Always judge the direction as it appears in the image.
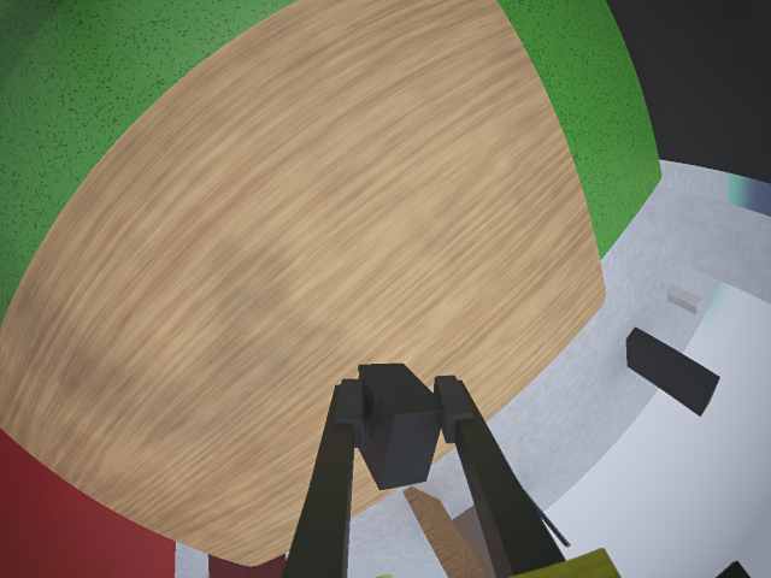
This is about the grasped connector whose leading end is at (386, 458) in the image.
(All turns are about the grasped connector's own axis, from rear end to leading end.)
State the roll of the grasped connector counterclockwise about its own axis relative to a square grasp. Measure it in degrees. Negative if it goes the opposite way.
19
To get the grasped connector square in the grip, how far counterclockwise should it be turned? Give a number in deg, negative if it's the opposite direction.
-19
